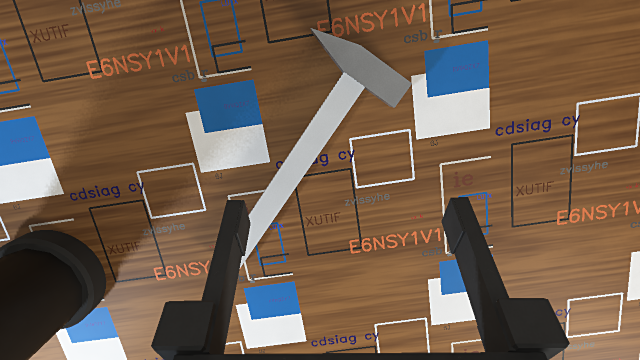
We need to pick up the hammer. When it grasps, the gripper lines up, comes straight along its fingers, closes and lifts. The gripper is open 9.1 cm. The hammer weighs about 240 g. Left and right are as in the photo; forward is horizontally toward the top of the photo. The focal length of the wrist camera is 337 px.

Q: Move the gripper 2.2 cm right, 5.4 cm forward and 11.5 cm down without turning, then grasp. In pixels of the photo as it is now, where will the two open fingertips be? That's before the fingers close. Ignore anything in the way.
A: (306, 88) and (428, 86)

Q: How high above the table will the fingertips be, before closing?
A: 0.9 cm

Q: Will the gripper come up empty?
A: No.

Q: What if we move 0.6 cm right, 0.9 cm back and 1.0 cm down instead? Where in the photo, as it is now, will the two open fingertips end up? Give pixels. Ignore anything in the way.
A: (265, 222) and (449, 220)

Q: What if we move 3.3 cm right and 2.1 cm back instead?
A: (318, 252) and (510, 250)

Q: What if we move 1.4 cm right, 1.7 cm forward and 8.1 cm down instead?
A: (292, 145) and (426, 143)

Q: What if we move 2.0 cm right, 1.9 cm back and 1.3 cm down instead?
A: (293, 237) and (471, 236)
